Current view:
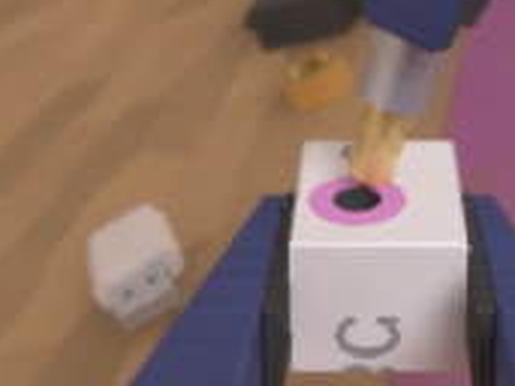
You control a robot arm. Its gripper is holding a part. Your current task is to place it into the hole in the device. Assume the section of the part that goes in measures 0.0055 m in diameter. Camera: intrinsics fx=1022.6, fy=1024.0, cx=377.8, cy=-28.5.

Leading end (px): [367, 178]
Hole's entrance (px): [357, 199]
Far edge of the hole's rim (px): [357, 187]
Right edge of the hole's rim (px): [382, 199]
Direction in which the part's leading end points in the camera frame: [-0.27, 0.91, 0.32]
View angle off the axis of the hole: 60°
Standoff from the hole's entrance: 0.7 mm
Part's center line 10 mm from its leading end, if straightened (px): [367, 100]
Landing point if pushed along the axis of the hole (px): [367, 184]
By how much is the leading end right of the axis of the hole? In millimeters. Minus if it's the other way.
1.3
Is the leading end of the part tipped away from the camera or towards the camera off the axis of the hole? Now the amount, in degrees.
2° away
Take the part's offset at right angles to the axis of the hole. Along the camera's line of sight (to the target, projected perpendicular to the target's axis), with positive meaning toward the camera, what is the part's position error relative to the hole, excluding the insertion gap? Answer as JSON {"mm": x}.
{"mm": -3.5}
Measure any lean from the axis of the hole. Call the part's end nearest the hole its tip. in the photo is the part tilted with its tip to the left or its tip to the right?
left
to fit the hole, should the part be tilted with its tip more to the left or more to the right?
right
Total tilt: 16°
